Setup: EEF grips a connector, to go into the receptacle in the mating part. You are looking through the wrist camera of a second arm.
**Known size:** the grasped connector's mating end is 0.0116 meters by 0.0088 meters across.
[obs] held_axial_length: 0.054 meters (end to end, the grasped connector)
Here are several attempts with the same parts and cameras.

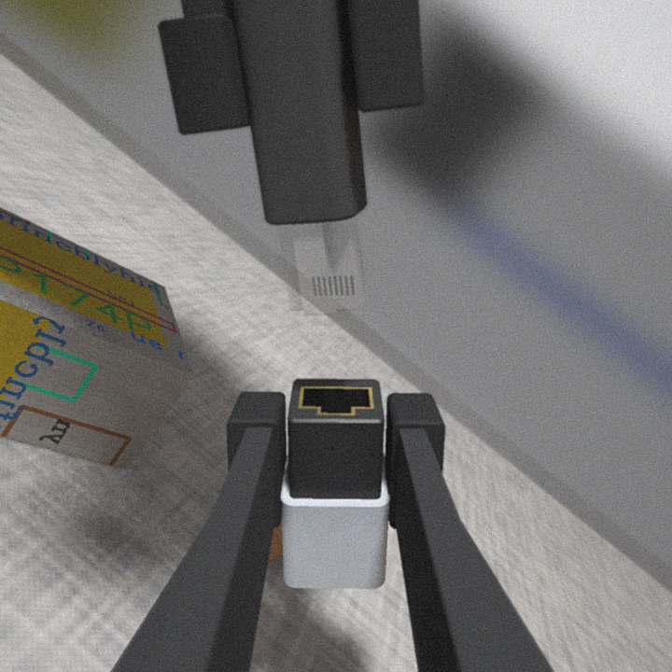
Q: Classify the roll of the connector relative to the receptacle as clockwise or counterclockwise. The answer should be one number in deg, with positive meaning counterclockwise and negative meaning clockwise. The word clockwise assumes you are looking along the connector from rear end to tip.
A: -17

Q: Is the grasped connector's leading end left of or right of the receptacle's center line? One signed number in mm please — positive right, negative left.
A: -1.4

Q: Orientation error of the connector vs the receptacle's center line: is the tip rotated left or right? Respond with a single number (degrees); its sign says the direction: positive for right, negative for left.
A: 7

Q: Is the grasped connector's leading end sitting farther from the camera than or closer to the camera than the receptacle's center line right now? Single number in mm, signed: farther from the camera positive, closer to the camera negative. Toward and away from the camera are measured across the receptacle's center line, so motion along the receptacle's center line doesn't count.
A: 2.1
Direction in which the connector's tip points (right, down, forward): [0.12, 0.92, 0.36]

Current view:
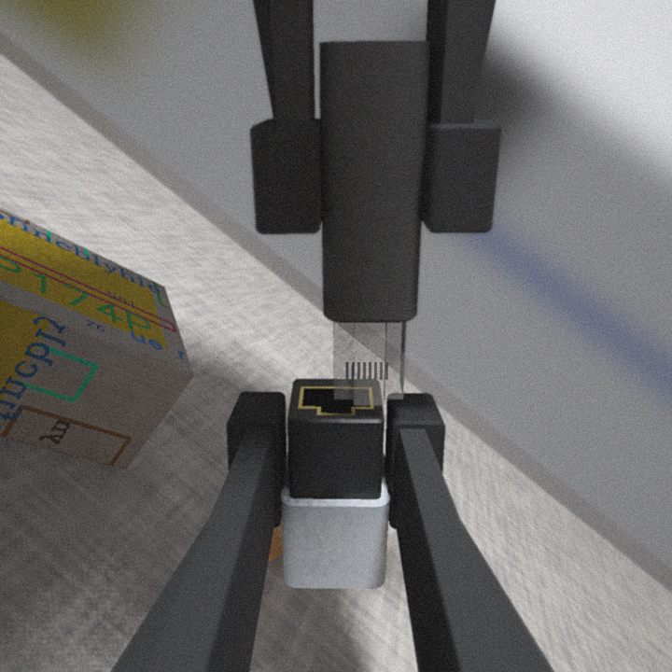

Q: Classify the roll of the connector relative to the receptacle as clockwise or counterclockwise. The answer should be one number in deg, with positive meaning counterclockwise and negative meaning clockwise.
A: 0

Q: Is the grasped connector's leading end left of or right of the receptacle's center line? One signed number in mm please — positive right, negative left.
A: 5.5

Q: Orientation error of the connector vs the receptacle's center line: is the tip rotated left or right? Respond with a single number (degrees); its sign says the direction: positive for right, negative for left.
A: 1

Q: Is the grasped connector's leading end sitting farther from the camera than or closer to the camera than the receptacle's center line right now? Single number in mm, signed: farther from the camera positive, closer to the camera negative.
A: -1.9
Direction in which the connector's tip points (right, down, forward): [0.01, 0.92, 0.39]

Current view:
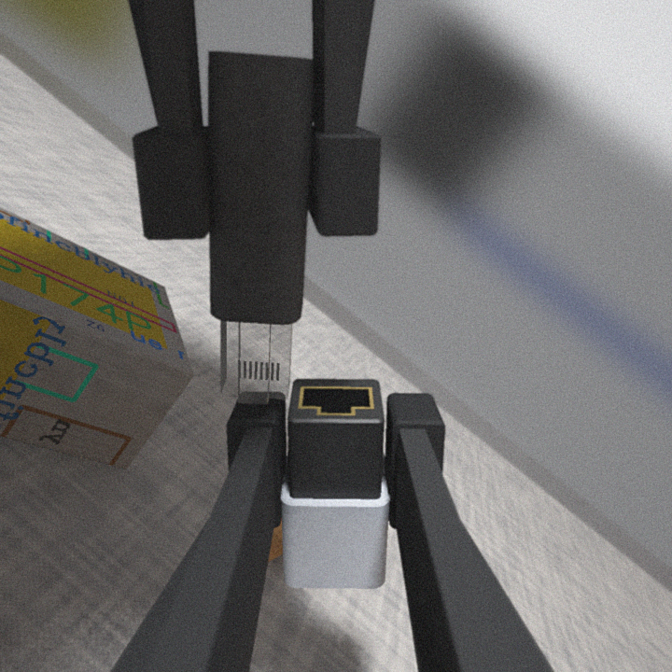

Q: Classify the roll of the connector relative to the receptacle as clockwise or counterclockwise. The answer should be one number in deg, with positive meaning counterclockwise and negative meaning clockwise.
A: 1

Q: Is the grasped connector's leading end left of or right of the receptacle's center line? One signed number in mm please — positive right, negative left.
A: -14.1

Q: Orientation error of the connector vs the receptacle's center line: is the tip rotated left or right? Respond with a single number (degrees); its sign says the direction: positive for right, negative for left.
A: -4

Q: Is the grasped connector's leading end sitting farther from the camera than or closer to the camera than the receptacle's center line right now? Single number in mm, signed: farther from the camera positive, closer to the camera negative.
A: 1.8
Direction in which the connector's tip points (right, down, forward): [-0.07, 0.92, 0.38]

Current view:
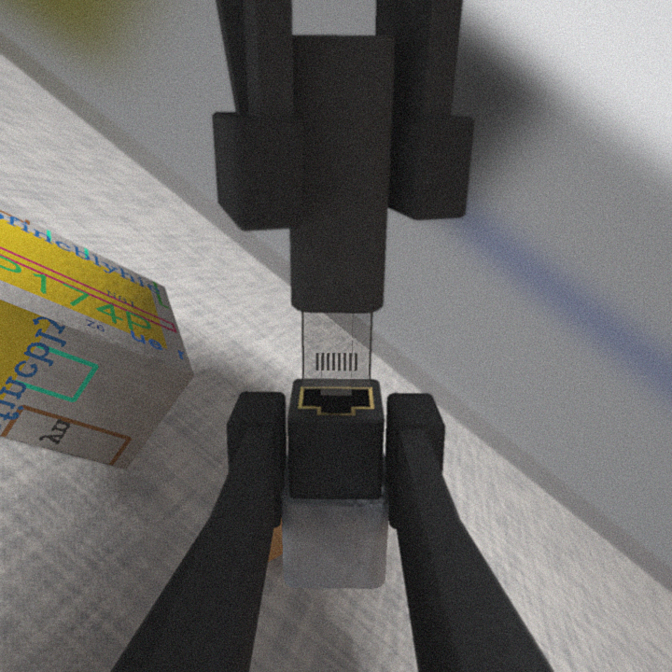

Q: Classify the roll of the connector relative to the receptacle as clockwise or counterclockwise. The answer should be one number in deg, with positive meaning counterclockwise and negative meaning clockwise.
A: 0

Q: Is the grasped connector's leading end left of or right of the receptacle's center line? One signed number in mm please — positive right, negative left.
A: 0.0

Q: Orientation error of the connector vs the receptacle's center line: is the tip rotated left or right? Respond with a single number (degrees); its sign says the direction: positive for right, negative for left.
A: 0

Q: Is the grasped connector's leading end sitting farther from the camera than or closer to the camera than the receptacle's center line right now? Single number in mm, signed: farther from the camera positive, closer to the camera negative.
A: 0.0
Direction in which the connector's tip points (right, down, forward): [-0.01, 0.92, 0.40]

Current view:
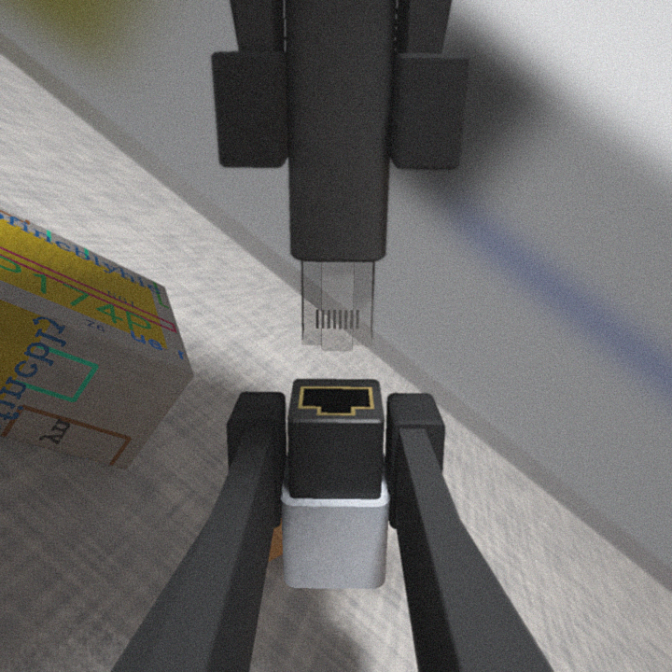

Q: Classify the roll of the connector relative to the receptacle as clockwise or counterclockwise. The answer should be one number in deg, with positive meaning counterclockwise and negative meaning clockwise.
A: 0

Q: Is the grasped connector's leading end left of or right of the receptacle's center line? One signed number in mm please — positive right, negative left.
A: 0.1

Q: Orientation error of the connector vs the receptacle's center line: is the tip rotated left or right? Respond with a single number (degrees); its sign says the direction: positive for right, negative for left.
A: 0

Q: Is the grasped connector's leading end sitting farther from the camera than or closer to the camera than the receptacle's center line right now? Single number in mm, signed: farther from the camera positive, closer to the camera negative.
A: -0.1
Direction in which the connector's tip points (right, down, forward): [-0.01, 0.92, 0.39]

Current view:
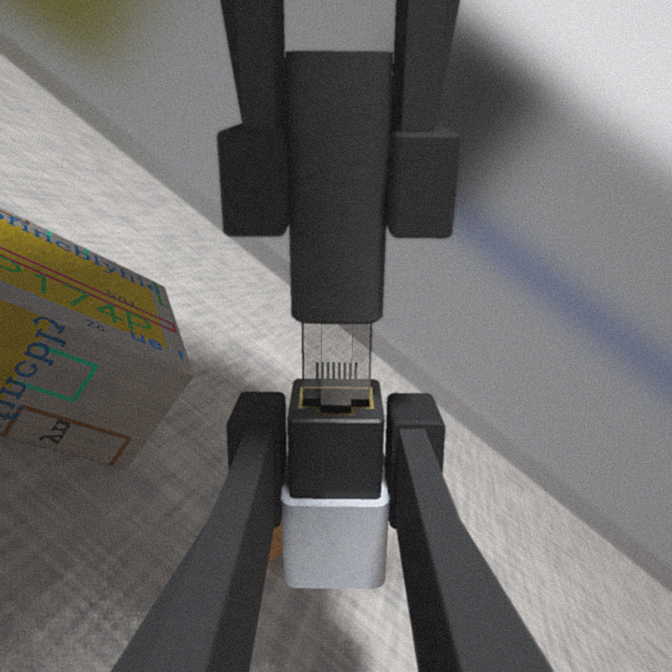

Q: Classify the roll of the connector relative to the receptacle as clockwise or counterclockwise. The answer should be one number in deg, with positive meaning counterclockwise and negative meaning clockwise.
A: 0

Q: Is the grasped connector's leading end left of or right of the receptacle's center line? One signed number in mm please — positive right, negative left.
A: 0.0

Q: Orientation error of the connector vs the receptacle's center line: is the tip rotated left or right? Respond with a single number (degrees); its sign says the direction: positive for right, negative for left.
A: 0

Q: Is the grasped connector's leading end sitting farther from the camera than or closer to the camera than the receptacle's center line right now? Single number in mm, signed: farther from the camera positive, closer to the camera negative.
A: 0.0
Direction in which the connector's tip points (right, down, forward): [-0.01, 0.92, 0.39]
